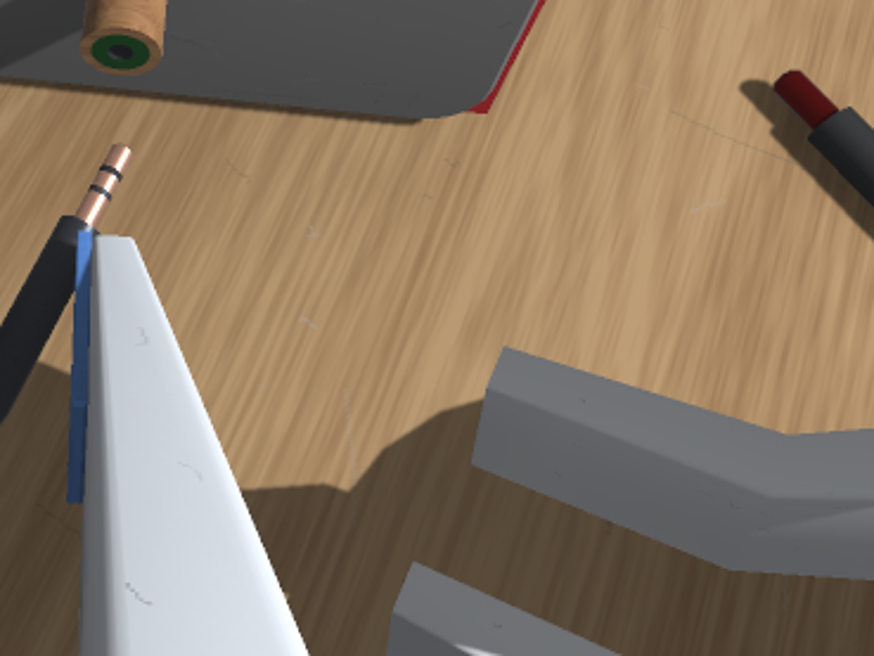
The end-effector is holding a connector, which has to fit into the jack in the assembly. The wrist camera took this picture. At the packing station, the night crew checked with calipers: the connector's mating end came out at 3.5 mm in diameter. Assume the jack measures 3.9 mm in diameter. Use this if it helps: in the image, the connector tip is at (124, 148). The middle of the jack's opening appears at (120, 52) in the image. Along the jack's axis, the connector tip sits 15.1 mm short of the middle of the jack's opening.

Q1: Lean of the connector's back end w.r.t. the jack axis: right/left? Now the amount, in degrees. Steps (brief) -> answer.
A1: Tip at (124, 148)
30 mm back along its center line: (28, 325)
If it were straight, that would be at (103, 339)
The difference has a component of 77.3 px left
At about 7.42 px/mm, that's 77.3 / 7.42 = 10.4 mm
Its back end leans asin(10.4 / 30) = 20° that way, so its tip points right
Answer: Left, 20°
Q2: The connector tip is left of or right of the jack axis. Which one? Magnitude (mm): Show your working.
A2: Tip at (124, 148), jack at (120, 52)
Gap along the axis ≈ 15.1 mm
Pushed straight in, it lands at (133, 63)
Its miss has a component of 14.0 px right
Scale that way ≈ 6.66 px/mm
Offset = 14.0 / 6.66 = 2.1 mm
Answer: Right, 2.1 mm
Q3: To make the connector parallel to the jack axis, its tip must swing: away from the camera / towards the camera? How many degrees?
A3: Away, 6°
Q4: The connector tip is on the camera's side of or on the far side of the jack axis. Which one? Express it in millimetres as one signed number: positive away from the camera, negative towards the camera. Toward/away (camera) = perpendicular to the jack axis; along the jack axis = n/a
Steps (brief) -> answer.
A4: Tip at (124, 148), jack at (120, 52)
Gap along the axis ≈ 15.1 mm
Pushed straight in, it lands at (133, 63)
Its miss has a component of 10.2 px away from the camera
Scale that way ≈ 3.85 px/mm
Offset = 10.2 / 3.85 = 2.6 mm
Answer: +2.6
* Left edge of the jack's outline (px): (107, 50)
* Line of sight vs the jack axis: 55°
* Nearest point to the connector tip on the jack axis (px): (110, 137)
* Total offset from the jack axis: 3.4 mm
